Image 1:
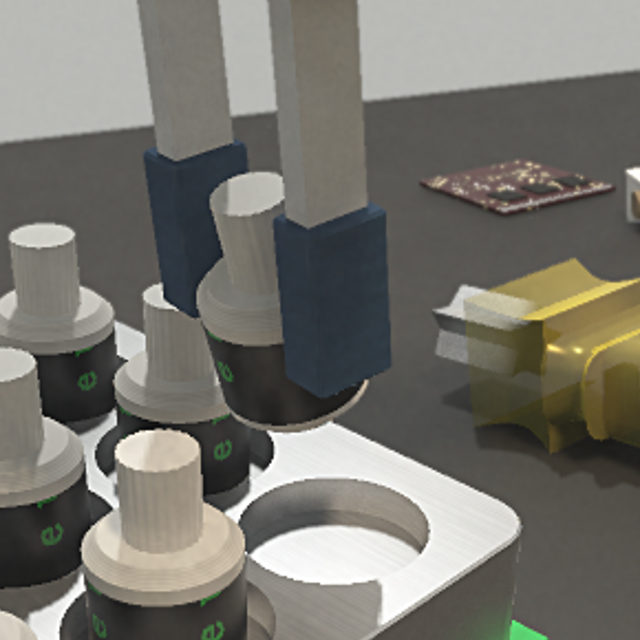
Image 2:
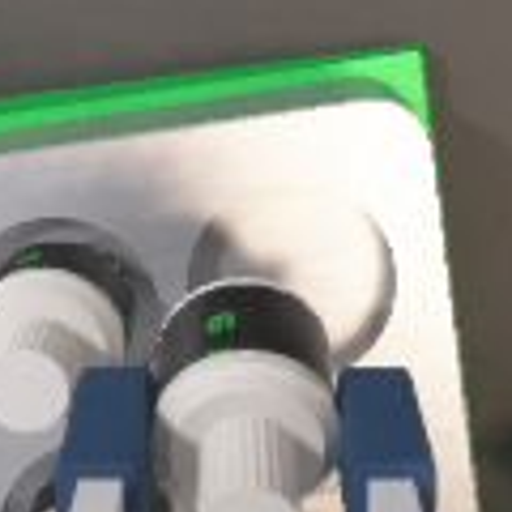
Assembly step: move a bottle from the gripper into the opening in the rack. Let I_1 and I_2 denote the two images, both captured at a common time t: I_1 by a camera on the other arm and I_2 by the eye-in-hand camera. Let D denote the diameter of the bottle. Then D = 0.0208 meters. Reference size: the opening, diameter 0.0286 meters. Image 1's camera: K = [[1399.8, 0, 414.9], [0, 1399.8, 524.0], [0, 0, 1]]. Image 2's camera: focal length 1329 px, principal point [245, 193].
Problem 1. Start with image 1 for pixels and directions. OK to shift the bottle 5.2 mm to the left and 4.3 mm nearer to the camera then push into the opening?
Not yet. That move goes the wrong way. Swing the bottle's back end 11 degrees to the right and 10 degrees further from the camera, pivoting on its leading end. Move the bottle 5.2 mm to the right and 4.3 mm nearer to the camera. Then guide it straight in.
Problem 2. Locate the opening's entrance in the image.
[333, 527]
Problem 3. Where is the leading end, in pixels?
[299, 394]
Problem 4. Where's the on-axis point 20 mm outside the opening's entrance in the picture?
[335, 409]
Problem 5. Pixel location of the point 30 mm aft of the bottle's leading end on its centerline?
[254, 214]
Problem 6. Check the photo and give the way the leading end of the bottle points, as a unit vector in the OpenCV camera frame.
[0.13, 0.71, 0.69]
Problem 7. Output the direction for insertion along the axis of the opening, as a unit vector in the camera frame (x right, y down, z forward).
[-0.05, 0.83, 0.55]
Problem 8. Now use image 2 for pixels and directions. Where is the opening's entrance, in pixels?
[292, 284]
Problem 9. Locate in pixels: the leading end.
[243, 342]
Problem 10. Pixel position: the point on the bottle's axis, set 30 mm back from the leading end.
[249, 508]
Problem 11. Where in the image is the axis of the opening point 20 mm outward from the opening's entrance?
[297, 331]
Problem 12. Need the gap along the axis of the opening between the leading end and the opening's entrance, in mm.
20.0 mm
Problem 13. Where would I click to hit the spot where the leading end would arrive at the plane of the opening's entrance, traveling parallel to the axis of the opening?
[243, 294]
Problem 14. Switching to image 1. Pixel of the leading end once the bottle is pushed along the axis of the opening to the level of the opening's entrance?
[299, 511]
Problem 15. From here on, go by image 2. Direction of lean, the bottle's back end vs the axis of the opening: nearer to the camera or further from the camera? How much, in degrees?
Further, 15 degrees
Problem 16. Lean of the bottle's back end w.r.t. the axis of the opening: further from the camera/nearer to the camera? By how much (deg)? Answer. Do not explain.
Further, 15 degrees
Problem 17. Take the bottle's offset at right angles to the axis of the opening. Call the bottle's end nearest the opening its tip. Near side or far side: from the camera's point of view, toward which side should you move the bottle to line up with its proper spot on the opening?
Near side
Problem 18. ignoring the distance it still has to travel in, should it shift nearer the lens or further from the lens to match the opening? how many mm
nearer the lens, 1.1 mm
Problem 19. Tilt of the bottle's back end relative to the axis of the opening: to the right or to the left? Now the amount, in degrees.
Right, 1 degree
